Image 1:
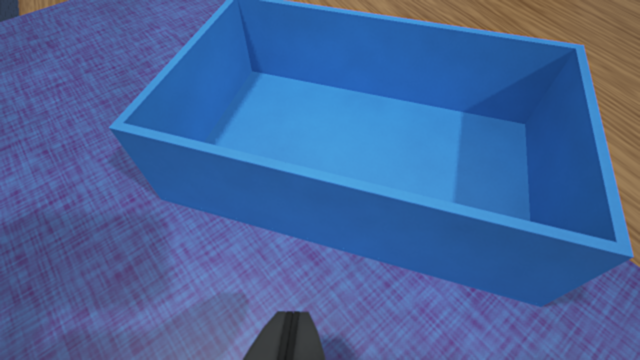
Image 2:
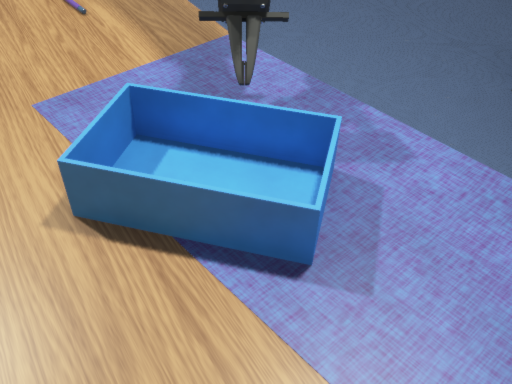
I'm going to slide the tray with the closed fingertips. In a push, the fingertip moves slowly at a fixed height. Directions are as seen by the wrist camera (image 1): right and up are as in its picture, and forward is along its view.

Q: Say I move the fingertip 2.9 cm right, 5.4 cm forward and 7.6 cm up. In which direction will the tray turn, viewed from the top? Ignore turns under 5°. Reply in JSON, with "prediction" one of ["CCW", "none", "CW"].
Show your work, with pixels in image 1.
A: The push goes from [293, 317] to [364, 110].
In image 1, it goes mostly up.
The center of mass is at [362, 136]. Projected to the push's height, it's at [366, 101].
The push's line passes through the center of mass.
Pushing up, through the center of mass, slides it with almost no turn.
Answer: {"prediction": "none"}
